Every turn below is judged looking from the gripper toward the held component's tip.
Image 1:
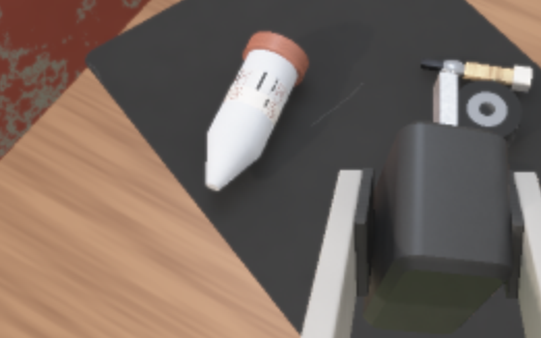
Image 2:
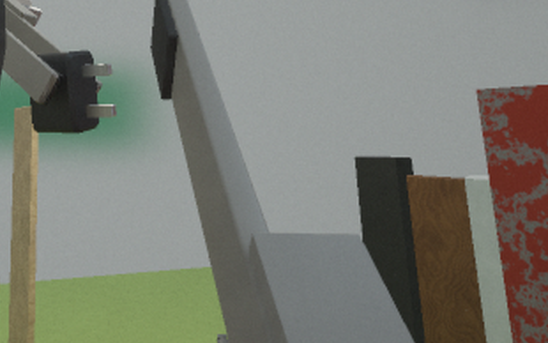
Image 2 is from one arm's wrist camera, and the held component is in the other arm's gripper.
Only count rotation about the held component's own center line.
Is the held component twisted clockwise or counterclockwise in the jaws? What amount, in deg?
Clockwise, 13 deg
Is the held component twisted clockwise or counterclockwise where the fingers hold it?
Clockwise
